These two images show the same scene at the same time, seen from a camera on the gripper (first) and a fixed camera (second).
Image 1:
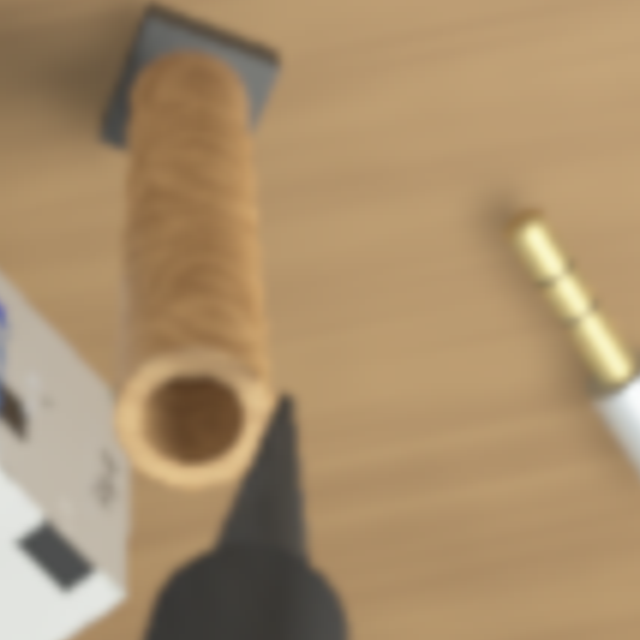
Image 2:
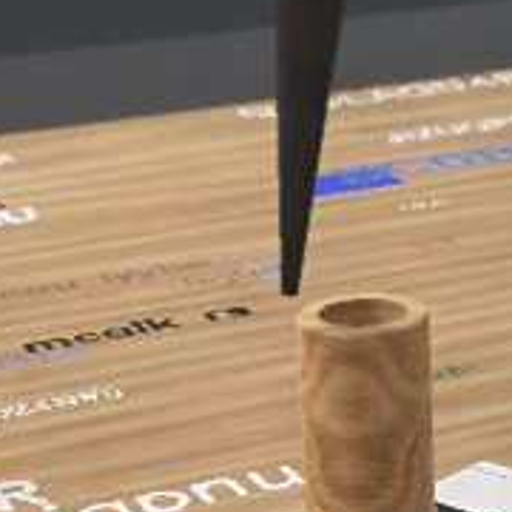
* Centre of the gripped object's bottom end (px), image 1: (284, 402)
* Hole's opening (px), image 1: (193, 420)
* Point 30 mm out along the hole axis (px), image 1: (194, 584)
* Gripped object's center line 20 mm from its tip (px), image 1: (272, 479)
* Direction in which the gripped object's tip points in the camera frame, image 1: [-0.01, -0.32, 0.95]
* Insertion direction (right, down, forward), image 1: [-0.10, -0.45, 0.89]
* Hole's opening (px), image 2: (362, 312)
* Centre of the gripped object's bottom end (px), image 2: (289, 293)
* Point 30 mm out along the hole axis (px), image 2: (351, 60)
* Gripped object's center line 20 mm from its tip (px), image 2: (300, 129)
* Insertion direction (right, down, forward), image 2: [0.02, 0.95, 0.31]
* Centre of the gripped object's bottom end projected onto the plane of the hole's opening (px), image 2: (291, 329)
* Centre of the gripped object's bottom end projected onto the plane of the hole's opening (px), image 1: (283, 381)

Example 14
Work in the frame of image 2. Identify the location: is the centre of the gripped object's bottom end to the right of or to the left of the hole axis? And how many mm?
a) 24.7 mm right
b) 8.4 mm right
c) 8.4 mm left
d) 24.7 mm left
c

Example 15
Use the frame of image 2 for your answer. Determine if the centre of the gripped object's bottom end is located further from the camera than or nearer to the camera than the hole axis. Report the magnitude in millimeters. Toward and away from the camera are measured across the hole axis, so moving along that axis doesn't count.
5.2 mm nearer

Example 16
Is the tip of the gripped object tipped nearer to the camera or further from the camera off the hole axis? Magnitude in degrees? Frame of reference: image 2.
7° further

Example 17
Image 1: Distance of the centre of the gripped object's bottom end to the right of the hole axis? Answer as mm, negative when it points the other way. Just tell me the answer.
9.1

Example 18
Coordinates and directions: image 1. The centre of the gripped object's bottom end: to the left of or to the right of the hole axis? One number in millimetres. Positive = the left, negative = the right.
-9.1
